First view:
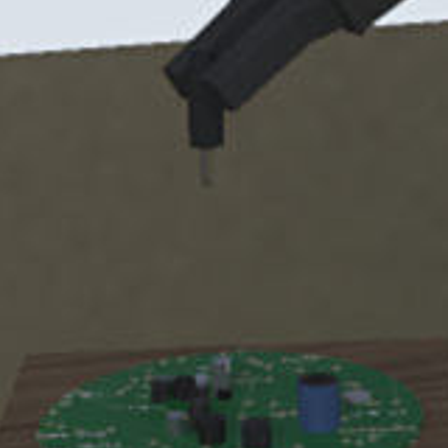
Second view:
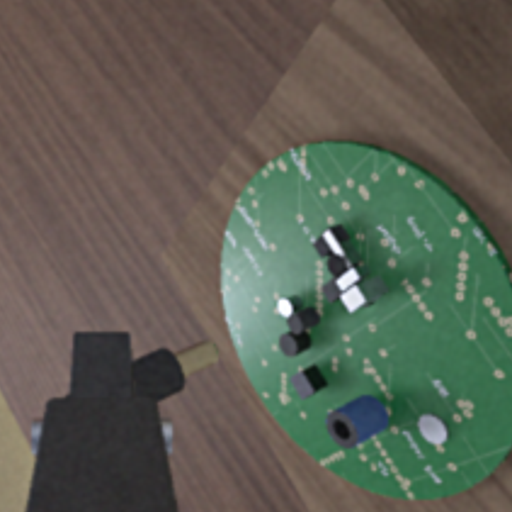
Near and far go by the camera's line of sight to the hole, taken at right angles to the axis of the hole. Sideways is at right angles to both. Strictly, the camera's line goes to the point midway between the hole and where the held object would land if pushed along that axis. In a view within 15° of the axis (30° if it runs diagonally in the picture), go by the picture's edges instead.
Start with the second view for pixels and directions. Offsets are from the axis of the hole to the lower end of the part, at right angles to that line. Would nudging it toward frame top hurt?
Yes

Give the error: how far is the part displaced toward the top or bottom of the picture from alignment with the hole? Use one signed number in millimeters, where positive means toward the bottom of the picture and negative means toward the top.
-29.3 mm

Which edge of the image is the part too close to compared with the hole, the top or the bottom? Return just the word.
top

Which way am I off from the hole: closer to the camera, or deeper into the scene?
Closer to the camera.

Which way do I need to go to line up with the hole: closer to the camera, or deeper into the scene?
Deeper into the scene.

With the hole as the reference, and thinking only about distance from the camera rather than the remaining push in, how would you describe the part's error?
Closer to the camera than the target
